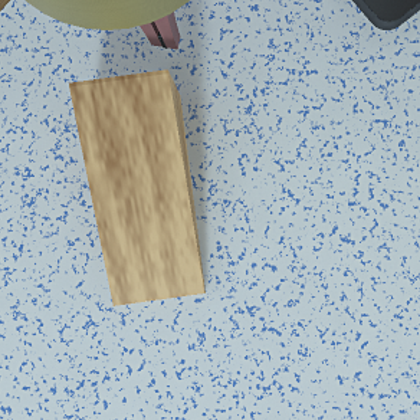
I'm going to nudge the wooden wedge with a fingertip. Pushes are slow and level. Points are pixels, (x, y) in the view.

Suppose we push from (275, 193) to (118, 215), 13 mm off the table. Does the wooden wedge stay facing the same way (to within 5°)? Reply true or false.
false
